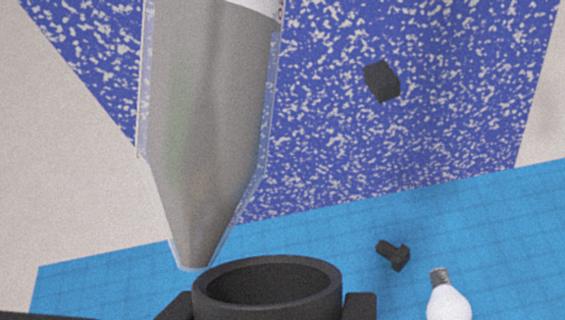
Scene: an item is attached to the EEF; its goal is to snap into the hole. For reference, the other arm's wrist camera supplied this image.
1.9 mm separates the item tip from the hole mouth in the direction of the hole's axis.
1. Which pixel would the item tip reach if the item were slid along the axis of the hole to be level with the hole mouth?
(195, 275)
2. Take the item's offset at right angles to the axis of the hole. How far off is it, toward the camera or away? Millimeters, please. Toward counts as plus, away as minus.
-5.6 mm
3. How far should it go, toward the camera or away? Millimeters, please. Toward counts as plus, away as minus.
+5.6 mm
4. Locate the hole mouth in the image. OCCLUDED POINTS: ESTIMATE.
(269, 276)
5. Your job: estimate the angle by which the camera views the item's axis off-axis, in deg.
71.9
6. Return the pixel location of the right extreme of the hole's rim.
(328, 270)
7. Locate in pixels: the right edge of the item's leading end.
(209, 268)
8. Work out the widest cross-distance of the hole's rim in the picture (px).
125
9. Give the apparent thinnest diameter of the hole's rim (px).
43
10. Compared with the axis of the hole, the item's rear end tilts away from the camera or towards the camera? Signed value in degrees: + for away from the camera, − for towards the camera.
1.3
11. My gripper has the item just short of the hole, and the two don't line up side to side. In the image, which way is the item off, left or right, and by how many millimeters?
Left, 15.9 mm
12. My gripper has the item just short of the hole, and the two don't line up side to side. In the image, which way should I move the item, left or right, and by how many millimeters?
Right, 15.9 mm
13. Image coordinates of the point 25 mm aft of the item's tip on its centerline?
(204, 156)
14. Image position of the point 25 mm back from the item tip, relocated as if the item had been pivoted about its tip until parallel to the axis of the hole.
(182, 155)
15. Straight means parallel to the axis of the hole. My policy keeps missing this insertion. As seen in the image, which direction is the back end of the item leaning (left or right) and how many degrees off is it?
Right, 9.8 degrees
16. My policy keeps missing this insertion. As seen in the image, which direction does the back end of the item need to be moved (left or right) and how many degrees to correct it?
Left, 9.8 degrees
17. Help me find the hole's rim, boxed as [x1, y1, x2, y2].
[205, 257, 329, 301]
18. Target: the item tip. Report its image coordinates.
(194, 267)
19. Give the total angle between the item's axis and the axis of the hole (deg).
9.9
